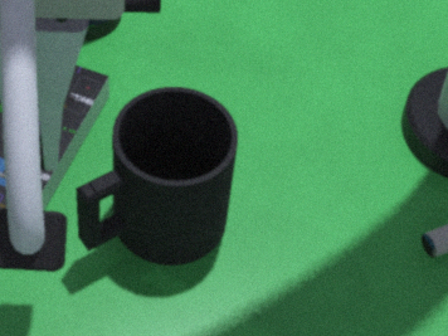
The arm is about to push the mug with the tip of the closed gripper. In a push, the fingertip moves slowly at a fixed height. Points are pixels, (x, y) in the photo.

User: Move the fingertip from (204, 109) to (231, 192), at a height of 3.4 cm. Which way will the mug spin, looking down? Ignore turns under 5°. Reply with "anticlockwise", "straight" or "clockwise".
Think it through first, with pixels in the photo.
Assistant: In the photo, it goes mostly down.
The center of mass is at (163, 187).
The push's line passes right of the center of mass.
Pushing down, right of the center of mass, turns it clockwise.
Answer: clockwise
